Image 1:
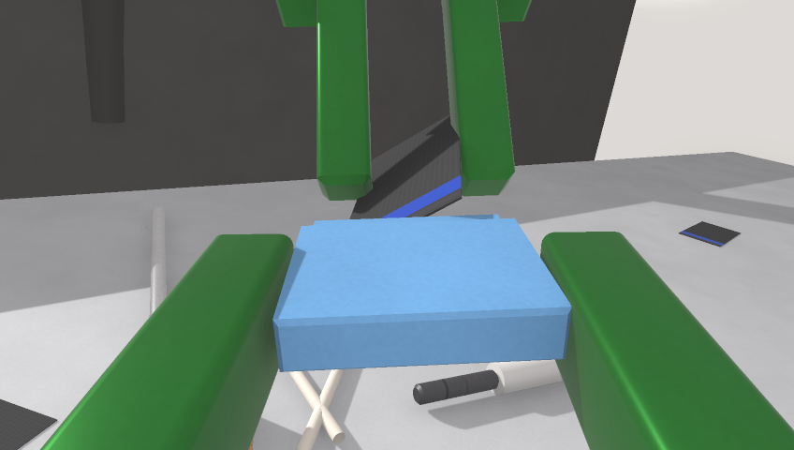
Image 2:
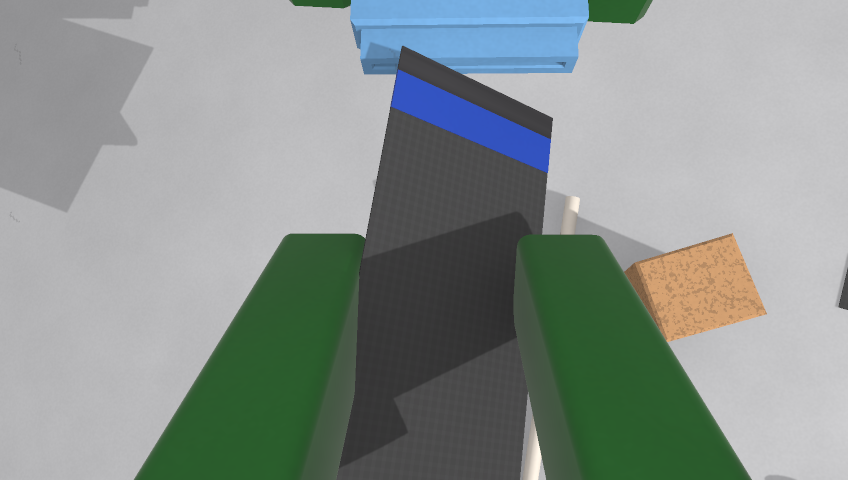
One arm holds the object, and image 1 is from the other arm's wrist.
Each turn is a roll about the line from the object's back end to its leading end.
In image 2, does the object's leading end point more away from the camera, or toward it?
away
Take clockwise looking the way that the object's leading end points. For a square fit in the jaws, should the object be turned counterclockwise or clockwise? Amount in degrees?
counterclockwise, 31°
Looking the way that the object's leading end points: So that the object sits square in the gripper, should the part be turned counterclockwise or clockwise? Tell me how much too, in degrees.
counterclockwise, 31°
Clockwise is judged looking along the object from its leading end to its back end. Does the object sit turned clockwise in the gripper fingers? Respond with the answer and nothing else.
no
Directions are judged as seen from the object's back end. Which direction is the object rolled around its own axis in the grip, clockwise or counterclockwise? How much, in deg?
clockwise, 31°
